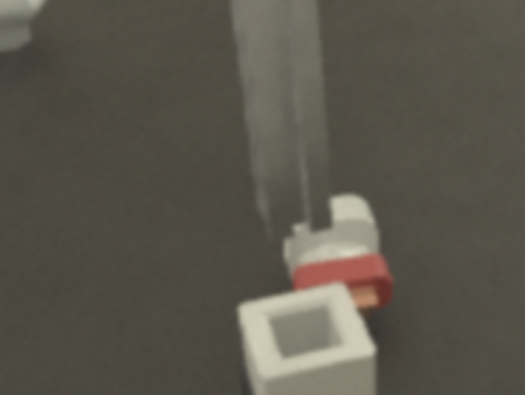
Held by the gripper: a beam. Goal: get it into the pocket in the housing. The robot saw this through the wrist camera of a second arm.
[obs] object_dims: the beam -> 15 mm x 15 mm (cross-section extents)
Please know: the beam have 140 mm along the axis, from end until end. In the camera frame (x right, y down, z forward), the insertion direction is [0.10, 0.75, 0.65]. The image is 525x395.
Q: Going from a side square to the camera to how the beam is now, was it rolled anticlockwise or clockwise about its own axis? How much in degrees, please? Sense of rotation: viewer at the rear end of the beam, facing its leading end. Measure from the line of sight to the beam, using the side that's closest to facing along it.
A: anticlockwise, 12°
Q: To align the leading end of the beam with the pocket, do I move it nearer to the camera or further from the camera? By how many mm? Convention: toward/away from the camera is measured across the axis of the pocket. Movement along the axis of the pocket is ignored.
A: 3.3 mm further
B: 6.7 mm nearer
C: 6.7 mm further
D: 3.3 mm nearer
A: B
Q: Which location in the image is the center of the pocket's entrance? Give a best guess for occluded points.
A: (304, 327)
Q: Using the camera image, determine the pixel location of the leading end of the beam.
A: (294, 218)
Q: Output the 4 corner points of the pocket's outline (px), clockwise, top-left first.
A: (266, 314), (326, 301), (343, 341), (281, 355)
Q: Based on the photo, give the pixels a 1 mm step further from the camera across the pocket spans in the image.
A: 2.6
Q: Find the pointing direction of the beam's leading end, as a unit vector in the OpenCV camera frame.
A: [0.10, 0.75, 0.65]
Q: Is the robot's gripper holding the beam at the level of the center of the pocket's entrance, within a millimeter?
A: no
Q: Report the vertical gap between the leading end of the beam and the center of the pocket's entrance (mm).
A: 29.8 mm
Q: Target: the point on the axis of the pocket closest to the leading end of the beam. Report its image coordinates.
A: (295, 234)
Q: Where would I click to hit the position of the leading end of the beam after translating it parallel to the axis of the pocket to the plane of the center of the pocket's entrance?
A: (304, 310)
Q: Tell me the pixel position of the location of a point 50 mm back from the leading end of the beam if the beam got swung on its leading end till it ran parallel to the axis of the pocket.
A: (275, 28)
